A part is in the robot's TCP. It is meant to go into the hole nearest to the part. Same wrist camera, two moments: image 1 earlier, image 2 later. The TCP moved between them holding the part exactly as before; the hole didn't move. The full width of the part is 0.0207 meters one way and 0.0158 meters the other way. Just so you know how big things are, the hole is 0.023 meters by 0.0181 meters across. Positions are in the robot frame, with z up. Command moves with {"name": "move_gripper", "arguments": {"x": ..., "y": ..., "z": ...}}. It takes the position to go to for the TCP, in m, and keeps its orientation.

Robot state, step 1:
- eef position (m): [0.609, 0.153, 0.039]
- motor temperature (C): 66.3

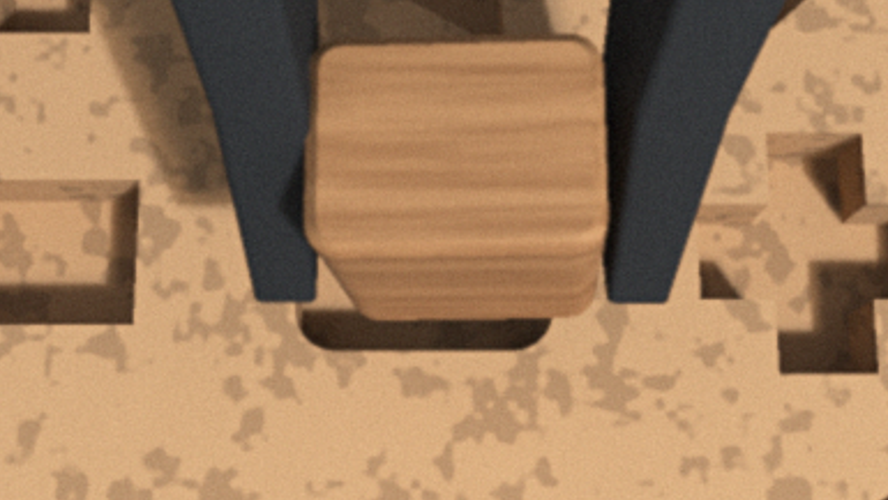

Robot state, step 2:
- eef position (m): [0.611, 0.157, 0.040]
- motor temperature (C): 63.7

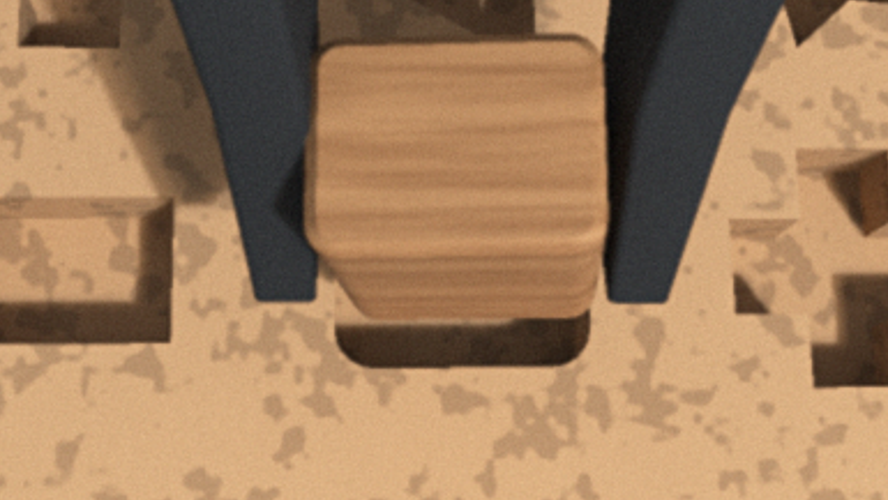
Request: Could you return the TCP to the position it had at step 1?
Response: {"name": "move_gripper", "arguments": {"x": 0.609, "y": 0.153, "z": 0.039}}
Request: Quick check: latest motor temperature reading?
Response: 63.7 C
